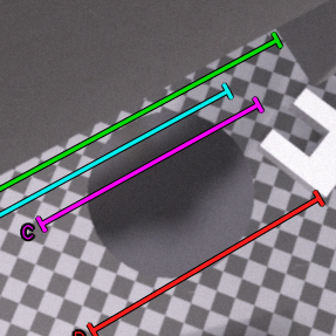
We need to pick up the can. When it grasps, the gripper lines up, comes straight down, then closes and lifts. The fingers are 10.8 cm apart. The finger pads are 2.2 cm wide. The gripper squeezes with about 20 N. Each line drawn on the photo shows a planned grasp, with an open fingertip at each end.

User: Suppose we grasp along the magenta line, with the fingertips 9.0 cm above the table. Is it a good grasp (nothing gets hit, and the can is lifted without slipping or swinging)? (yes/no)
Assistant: yes
